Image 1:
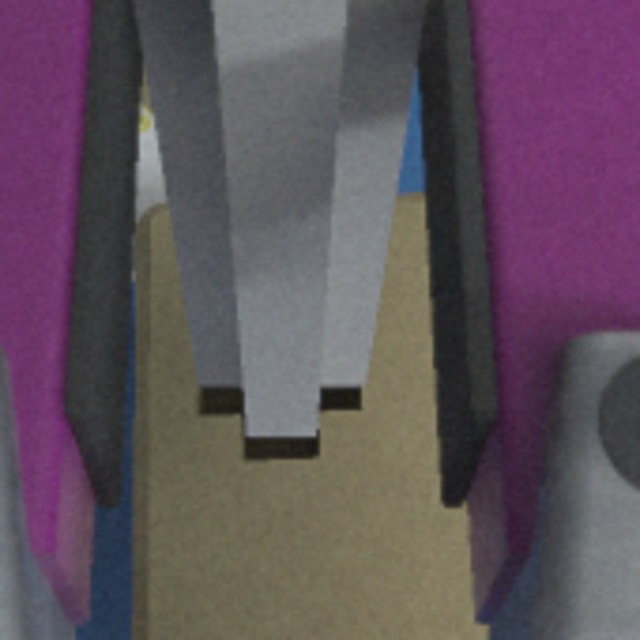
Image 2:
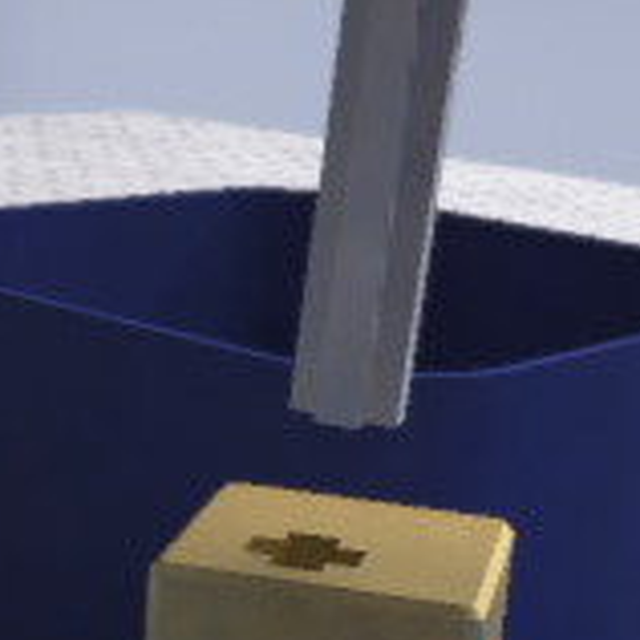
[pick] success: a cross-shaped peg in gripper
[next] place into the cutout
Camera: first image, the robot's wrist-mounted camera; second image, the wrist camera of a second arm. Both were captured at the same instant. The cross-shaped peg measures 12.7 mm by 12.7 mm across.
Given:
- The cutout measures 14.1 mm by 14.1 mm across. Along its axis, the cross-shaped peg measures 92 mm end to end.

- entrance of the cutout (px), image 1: (278, 374)
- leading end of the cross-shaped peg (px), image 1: (281, 350)
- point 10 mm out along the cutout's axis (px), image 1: (278, 337)
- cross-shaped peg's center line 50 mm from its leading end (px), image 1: (280, 91)
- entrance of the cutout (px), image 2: (304, 551)
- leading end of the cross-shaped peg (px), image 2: (346, 413)
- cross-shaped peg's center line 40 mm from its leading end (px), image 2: (397, 62)
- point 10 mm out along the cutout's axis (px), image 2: (312, 471)
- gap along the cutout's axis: 17 mm
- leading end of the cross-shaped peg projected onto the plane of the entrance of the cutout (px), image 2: (333, 555)
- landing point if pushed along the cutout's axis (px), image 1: (281, 415)
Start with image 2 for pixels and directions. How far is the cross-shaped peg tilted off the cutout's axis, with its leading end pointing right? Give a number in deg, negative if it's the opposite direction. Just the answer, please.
-2
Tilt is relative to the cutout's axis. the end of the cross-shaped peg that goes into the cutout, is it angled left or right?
left
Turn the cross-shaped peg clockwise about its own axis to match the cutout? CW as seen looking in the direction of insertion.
no
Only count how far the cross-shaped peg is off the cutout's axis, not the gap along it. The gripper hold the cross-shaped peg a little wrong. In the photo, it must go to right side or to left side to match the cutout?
Left side
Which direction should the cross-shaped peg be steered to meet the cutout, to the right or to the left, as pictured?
It should be steered to the left.
